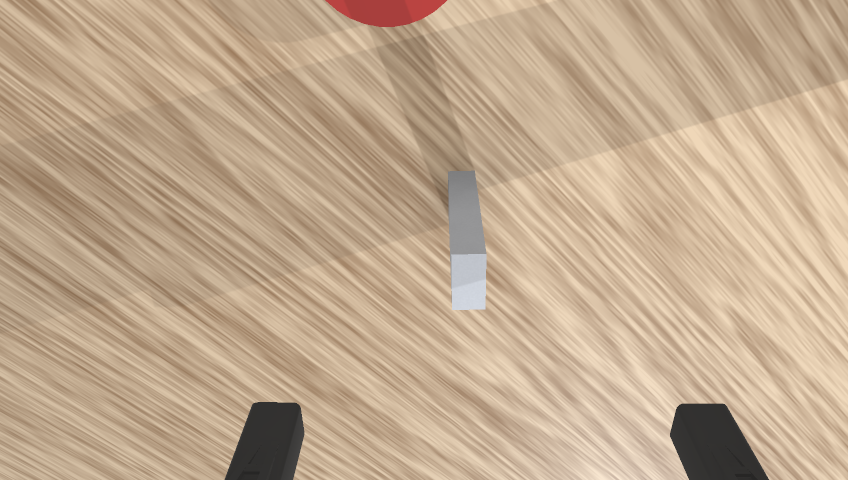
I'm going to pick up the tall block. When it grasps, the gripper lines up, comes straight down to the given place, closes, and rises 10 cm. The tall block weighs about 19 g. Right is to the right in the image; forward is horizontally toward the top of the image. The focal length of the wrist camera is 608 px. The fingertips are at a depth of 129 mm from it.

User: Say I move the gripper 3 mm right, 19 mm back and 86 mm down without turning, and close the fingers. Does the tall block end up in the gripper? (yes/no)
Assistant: no

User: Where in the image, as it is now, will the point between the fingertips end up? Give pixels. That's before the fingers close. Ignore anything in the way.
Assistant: [474, 276]

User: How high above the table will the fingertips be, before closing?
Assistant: 77 mm
